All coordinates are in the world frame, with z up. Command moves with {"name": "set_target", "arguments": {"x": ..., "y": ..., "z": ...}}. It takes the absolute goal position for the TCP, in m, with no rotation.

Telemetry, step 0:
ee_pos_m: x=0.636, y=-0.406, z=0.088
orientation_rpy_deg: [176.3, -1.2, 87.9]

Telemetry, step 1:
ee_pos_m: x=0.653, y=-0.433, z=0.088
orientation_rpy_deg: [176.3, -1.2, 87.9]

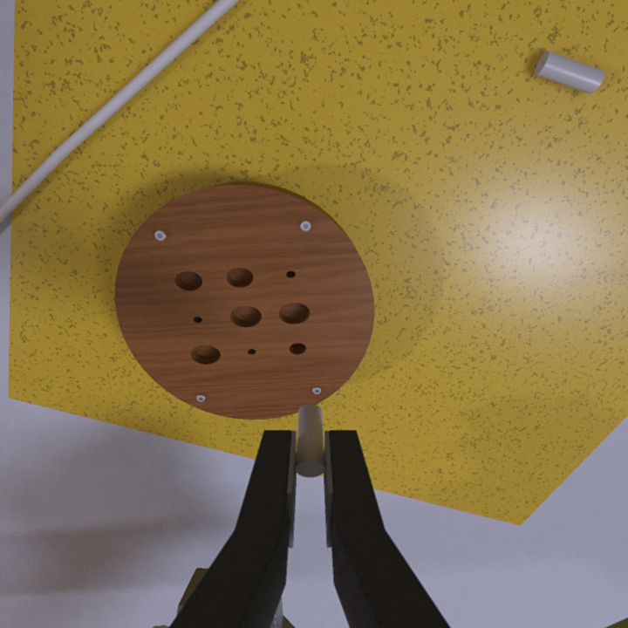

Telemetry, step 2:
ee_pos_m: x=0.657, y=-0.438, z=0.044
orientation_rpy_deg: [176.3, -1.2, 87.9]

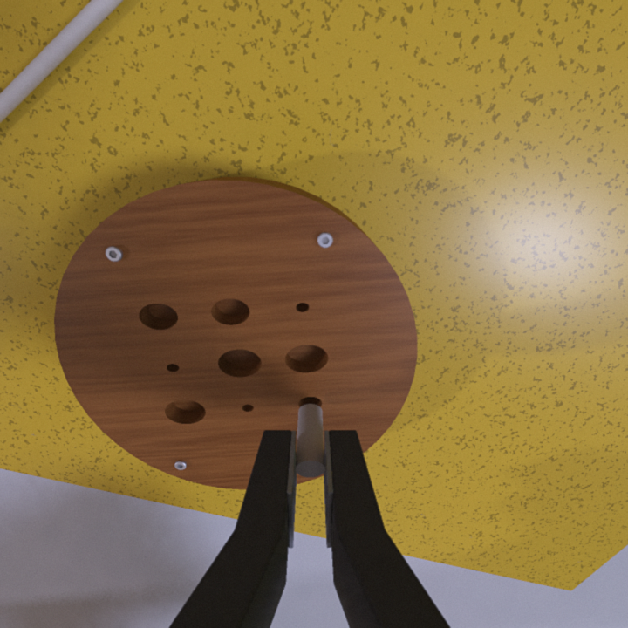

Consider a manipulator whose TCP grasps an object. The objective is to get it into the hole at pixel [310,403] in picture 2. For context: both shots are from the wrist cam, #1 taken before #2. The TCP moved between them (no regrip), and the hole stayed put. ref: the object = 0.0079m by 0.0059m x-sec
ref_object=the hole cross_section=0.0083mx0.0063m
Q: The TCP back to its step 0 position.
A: {"name": "set_target", "arguments": {"x": 0.636, "y": -0.406, "z": 0.088}}
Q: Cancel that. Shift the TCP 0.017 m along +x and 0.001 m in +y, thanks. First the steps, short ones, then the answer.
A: Now at x=0.657, y=-0.438, z=0.044
Move by x=0.017, y=0.001, z=0.000
x: 0.657 + 0.017 = 0.674
y: -0.438 + 0.001 = -0.437
z: 0.044 + 0.000 = 0.044
Answer: {"name": "set_target", "arguments": {"x": 0.674, "y": -0.437, "z": 0.044}}
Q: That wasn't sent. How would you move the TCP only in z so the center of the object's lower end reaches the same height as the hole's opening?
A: {"name": "set_target", "arguments": {"x": 0.657, "y": -0.438, "z": 0.039}}
